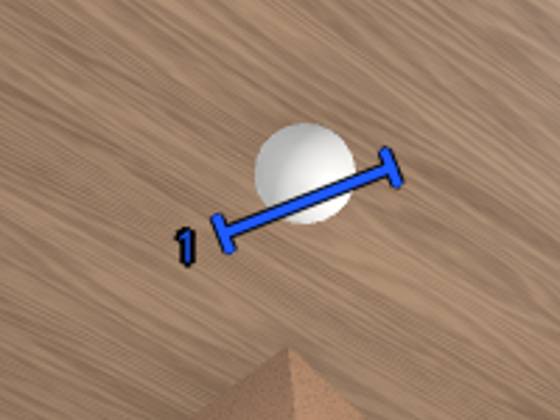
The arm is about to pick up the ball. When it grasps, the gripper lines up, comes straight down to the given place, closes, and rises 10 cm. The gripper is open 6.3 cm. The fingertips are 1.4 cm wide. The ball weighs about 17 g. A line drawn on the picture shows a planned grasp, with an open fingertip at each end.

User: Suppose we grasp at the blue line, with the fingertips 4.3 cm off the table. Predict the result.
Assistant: The fingers miss it, and close on air.
